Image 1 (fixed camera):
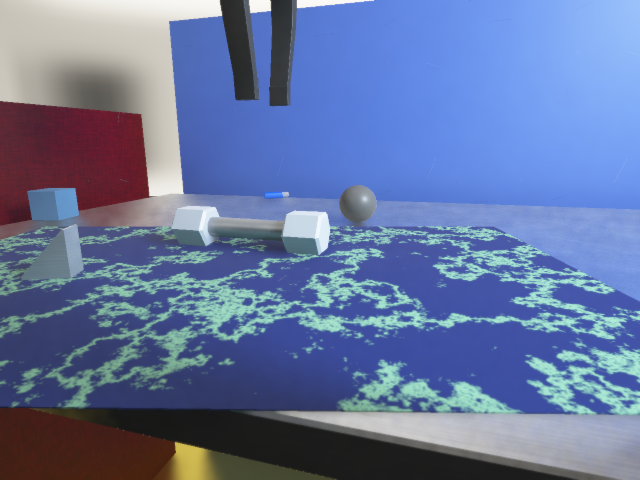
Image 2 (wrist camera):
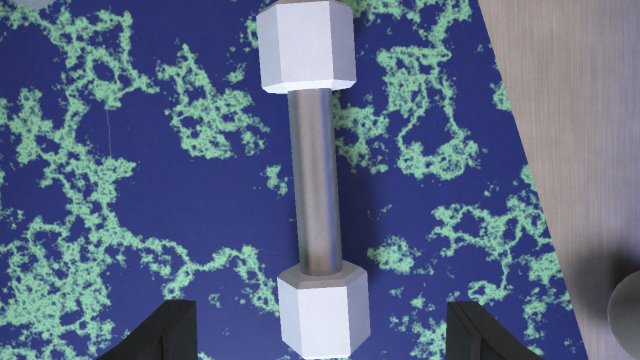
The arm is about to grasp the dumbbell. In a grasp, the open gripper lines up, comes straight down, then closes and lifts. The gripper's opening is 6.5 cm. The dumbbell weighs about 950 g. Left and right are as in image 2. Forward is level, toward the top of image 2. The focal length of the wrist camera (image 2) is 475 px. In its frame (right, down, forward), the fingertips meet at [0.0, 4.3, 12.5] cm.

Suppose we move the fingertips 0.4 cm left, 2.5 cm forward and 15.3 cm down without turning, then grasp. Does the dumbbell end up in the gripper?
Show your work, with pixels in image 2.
Open fingertips: [257, 177] and [370, 178]
Their height above the table: 1.1 cm
Way in: clear.
The fingers overlap it by 2.3 cm from their tips.
Width at the pads: 2.5 cm
Once gripped, the pads press on it head-on.
Weight: about 950 g
Center of mass: [315, 181], 0.1 cm horizontally from the middle of where it's gripped
The pads can hold that.
Answer: Yes

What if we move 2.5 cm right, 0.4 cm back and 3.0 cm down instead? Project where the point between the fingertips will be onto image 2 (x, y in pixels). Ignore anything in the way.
[397, 313]
